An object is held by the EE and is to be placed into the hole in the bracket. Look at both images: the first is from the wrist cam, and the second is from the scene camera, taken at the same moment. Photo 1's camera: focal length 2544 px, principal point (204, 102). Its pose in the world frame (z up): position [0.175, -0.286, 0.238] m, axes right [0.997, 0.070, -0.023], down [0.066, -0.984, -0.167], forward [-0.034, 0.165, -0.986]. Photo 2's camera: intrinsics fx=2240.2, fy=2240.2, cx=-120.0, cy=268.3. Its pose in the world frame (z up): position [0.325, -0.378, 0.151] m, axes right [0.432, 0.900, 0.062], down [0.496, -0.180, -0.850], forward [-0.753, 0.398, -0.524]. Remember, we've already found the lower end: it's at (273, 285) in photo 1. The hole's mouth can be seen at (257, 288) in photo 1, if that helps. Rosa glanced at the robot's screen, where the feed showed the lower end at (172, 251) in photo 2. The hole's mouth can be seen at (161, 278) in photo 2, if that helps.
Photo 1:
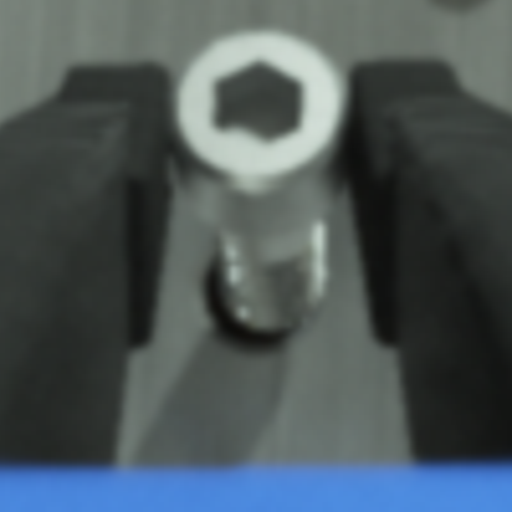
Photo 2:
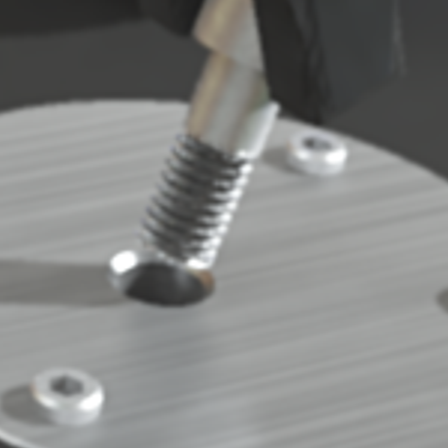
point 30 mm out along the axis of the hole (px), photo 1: (256, 246)
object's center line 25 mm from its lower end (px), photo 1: (259, 129)
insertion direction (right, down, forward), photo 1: [0.02, 0.17, 0.99]
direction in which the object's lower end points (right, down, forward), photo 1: [0.06, 0.49, 0.87]
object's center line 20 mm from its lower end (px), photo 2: (252, 60)
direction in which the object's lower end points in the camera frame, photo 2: [-0.33, 0.89, 0.31]
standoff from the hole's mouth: 3.8 mm
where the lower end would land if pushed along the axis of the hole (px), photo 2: (167, 284)
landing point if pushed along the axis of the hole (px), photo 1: (272, 289)
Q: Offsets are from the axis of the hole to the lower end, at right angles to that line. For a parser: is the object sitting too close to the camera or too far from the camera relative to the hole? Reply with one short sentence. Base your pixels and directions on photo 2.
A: It is too close to the camera.
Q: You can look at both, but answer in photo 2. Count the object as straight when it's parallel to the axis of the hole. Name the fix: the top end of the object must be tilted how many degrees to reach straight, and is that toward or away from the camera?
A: 15 degrees toward the camera
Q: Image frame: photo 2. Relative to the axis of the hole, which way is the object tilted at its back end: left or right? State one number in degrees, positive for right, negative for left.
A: +13
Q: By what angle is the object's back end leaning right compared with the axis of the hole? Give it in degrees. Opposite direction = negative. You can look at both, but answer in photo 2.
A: +13
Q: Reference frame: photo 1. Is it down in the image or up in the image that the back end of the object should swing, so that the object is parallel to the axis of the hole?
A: down
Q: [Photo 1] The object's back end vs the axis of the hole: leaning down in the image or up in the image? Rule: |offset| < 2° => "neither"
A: up
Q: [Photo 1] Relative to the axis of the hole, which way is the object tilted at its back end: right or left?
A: left
